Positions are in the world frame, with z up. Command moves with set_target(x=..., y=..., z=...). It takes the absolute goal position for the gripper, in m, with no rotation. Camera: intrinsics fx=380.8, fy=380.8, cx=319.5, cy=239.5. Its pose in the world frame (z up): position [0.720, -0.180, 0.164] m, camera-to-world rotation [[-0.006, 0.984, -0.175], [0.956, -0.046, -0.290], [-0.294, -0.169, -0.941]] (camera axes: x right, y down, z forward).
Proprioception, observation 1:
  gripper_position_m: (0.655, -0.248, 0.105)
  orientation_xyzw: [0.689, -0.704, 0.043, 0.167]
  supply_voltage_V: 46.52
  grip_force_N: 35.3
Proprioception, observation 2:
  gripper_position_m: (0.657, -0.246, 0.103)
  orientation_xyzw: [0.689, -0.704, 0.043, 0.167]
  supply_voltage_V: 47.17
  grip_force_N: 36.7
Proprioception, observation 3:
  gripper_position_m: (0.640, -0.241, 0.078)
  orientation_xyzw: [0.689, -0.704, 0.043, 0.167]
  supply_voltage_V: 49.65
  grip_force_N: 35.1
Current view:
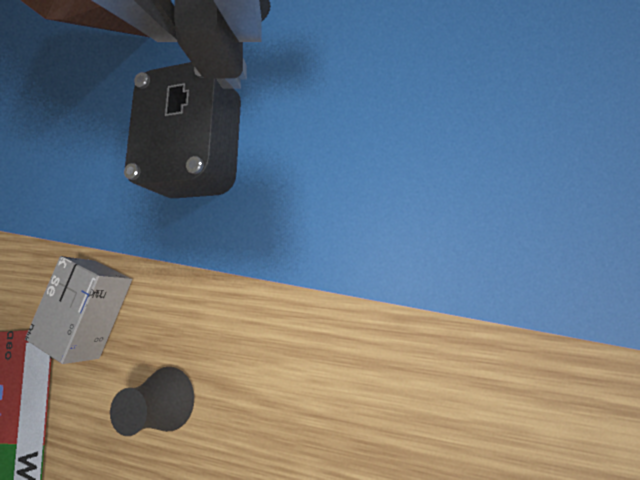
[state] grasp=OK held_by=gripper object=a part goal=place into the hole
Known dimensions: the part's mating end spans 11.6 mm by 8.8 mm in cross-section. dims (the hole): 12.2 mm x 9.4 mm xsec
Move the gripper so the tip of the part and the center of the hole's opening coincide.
set_target(x=0.638, y=-0.275, z=0.066)
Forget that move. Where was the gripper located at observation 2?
(0.657, -0.246, 0.103)
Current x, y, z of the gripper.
(0.640, -0.241, 0.078)
